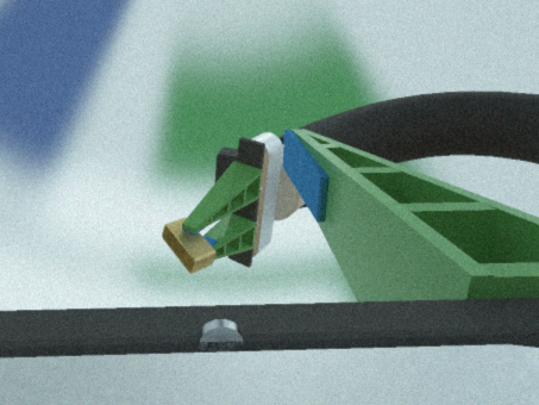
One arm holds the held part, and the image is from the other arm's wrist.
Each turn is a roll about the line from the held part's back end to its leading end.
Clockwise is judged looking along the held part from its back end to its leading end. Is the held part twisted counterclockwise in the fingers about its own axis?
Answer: Yes

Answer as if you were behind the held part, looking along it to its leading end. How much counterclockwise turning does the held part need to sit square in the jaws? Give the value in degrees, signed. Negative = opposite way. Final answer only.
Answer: -18

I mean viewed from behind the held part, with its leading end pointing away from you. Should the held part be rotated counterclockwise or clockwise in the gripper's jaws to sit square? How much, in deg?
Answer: 18° clockwise

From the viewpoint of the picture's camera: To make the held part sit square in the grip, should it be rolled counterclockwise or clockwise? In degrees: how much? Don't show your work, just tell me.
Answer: 18° counterclockwise
